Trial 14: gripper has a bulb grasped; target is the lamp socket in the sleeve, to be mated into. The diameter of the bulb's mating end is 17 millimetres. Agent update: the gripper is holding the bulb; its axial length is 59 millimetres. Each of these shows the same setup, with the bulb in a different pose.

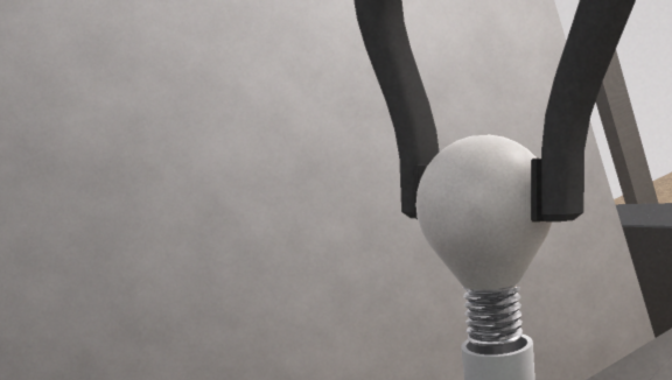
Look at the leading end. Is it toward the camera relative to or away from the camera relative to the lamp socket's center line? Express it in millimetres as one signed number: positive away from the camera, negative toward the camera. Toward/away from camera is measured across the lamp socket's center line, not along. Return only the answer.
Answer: -1
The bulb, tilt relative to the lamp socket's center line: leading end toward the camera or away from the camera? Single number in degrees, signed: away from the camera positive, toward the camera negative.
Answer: 0
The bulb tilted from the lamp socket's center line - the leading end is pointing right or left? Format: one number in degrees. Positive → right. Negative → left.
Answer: 0
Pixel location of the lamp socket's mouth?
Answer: (496, 343)
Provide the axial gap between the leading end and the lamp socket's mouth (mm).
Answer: 2 mm

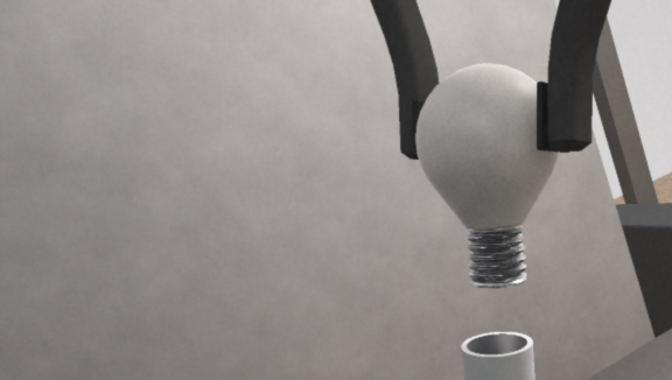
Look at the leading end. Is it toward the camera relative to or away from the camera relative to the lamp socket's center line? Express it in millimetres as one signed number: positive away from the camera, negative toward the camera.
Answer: -4
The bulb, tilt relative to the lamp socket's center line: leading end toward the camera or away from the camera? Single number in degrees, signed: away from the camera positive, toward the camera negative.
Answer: 0
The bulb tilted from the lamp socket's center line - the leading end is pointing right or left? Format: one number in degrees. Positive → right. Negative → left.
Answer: 0
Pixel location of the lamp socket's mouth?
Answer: (496, 343)
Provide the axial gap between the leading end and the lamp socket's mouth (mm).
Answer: 20 mm

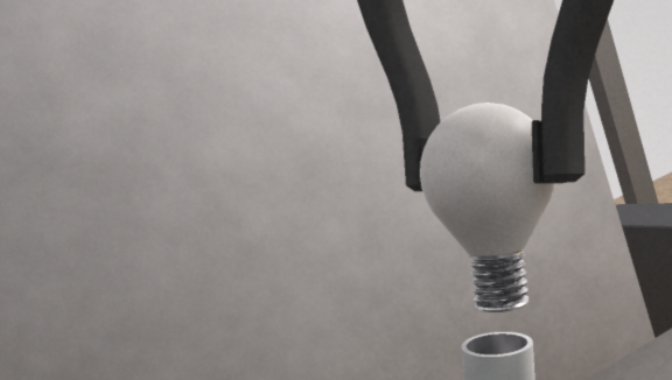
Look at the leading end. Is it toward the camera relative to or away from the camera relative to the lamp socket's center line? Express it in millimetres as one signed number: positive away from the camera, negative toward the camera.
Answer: 4
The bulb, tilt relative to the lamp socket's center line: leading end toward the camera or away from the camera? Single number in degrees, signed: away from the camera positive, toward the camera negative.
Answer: -1
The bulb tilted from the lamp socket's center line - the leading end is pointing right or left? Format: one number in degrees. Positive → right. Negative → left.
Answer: 2
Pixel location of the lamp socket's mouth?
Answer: (496, 343)
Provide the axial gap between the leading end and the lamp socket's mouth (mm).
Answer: 11 mm

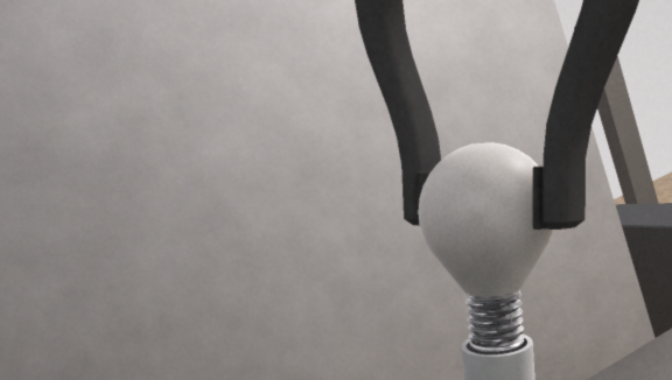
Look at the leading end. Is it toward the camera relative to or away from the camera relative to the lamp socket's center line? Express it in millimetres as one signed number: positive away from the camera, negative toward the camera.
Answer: 0
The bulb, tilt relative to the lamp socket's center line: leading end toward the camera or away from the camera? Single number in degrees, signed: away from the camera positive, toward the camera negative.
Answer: 0
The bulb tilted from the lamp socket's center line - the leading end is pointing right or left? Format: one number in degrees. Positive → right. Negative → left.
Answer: 0
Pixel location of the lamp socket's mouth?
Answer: (496, 343)
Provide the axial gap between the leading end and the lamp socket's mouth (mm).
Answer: 0 mm
